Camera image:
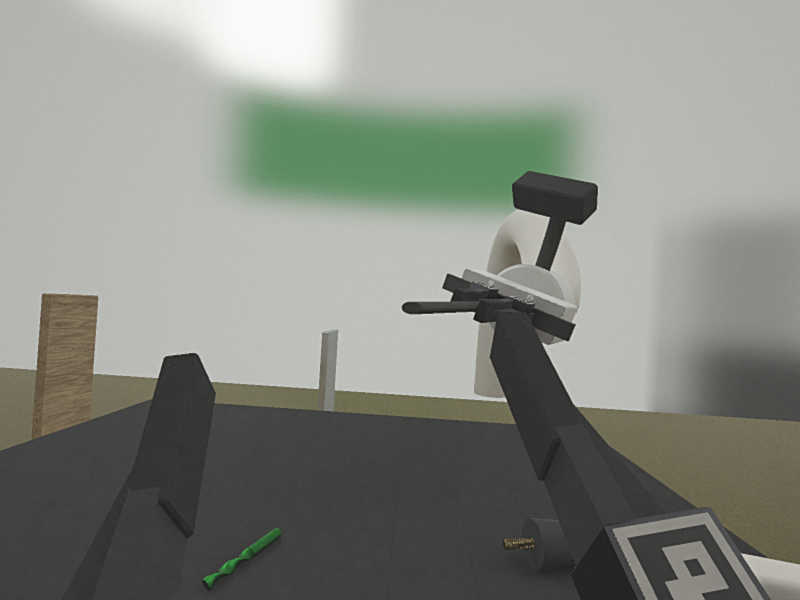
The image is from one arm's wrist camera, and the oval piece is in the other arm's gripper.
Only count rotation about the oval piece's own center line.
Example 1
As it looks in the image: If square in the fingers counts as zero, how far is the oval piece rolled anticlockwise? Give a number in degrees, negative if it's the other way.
19
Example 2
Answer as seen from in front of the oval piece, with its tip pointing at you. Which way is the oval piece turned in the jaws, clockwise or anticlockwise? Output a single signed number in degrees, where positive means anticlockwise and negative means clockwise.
19
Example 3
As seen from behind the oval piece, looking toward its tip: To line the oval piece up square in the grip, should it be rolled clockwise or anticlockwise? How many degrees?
19° anticlockwise
